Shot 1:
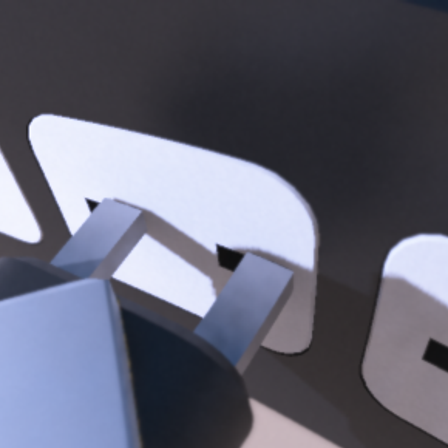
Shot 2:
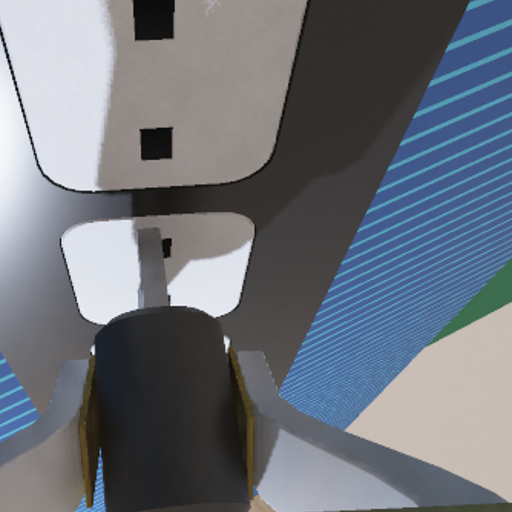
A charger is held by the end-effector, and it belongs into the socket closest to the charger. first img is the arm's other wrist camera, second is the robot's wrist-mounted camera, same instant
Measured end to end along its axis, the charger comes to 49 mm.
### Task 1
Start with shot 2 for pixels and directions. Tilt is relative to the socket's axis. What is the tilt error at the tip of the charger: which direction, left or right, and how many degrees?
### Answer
Left, 2°
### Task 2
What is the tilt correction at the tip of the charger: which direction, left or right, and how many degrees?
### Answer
Right, 2°
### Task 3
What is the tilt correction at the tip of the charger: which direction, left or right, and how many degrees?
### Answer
Right, 2°
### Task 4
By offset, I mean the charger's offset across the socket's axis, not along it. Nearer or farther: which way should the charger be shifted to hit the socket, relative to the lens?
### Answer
Farther
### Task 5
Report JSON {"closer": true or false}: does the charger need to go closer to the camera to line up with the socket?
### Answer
{"closer": false}
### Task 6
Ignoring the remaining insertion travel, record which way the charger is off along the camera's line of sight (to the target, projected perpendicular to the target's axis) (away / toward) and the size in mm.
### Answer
Toward, 4.9 mm
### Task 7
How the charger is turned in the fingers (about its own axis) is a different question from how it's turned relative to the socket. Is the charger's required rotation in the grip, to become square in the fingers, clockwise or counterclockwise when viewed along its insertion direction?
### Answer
Counterclockwise
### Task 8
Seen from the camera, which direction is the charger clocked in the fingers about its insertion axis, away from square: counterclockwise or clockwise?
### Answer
clockwise
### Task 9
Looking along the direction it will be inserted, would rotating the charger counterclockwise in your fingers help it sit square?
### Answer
Yes
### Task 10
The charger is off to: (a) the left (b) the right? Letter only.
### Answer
a
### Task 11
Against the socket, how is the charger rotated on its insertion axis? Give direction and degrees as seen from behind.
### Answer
Clockwise 2°
